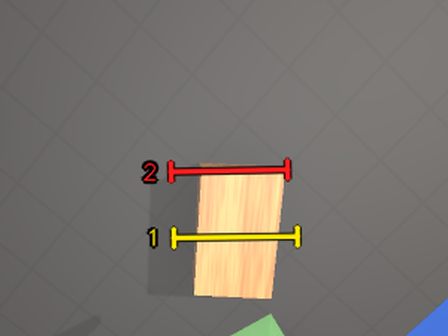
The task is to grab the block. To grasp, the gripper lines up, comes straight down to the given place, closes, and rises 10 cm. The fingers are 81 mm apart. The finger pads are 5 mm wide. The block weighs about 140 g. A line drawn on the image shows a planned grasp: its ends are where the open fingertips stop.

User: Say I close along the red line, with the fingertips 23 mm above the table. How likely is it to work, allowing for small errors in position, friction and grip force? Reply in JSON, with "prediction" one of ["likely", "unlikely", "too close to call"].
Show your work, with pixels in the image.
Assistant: Open fingertips: (171, 171) and (287, 169)
Way in: clear.
The fingers overlap it by 33 mm from their tips.
Width at the pads: 51 mm
Once gripped, the pads press on it head-on.
Weight: about 140 g
Center of mass: (233, 226), 41 mm horizontally from the middle of where it's gripped
The pads can hold that.
Answer: {"prediction": "likely"}
